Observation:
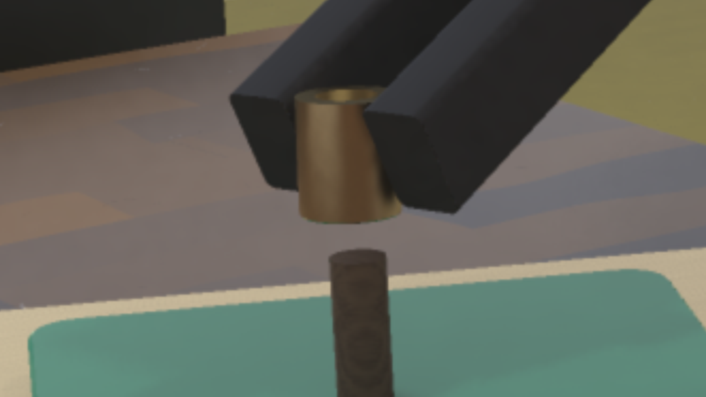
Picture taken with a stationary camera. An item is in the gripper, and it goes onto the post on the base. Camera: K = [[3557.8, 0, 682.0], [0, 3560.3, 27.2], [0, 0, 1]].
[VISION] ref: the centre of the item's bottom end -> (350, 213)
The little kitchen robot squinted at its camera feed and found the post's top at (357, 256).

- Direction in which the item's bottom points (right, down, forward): [0.02, 0.99, 0.16]
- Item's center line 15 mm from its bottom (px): (347, 122)
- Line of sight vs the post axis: 75°

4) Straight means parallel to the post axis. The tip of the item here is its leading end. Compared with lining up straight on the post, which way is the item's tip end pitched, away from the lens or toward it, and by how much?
Toward the lens, 2°

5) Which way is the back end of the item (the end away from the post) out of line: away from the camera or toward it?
Away from the camera
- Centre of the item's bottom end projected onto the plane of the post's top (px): (353, 255)
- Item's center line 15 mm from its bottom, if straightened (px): (345, 122)
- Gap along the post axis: 0.0071 m

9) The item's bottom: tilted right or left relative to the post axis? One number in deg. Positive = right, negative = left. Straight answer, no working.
-1
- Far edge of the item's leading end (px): (350, 202)
